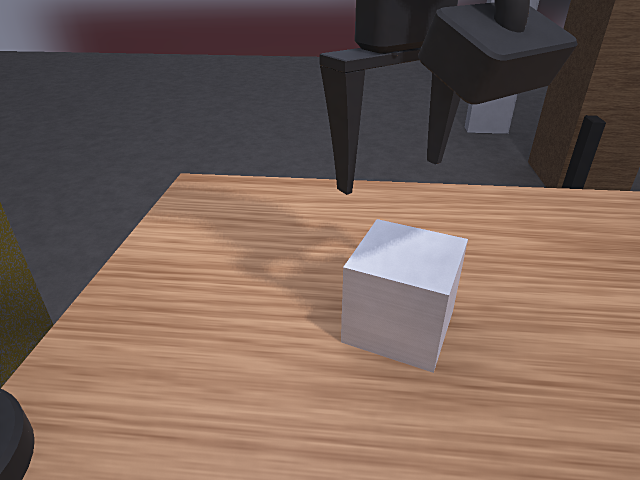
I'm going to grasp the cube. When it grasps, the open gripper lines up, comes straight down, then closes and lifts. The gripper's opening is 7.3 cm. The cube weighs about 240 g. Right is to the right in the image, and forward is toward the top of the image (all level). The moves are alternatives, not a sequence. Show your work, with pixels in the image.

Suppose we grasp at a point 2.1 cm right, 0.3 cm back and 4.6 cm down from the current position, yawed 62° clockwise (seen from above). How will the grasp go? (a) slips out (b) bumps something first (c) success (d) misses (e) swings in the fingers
Open fingertips: [367, 227] and [471, 252]
Their height above the table: 5.9 cm
Way in: clear.
The fingers overlap it by 0.5 cm from their tips.
Width at the pads: 6.3 cm
Once gripped, the pads press on it head-on.
Weight: about 240 g
Center of mass: [403, 291], 2.5 cm horizontally from the middle of where it's gripped
The pads can hold that.
Answer: c

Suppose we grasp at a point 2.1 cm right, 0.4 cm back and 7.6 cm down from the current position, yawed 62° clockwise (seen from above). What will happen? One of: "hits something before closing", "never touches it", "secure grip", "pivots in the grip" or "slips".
Open fingertips: [366, 261] and [464, 288]
Their height above the table: 2.9 cm
Way in: clear.
The fingers overlap it by 3.5 cm from their tips.
Width at the pads: 6.3 cm
Once gripped, the pads press on it head-on.
Weight: about 240 g
Center of mass: [403, 291], 2.5 cm horizontally from the middle of where it's gripped
The pads can hold that.
Answer: secure grip
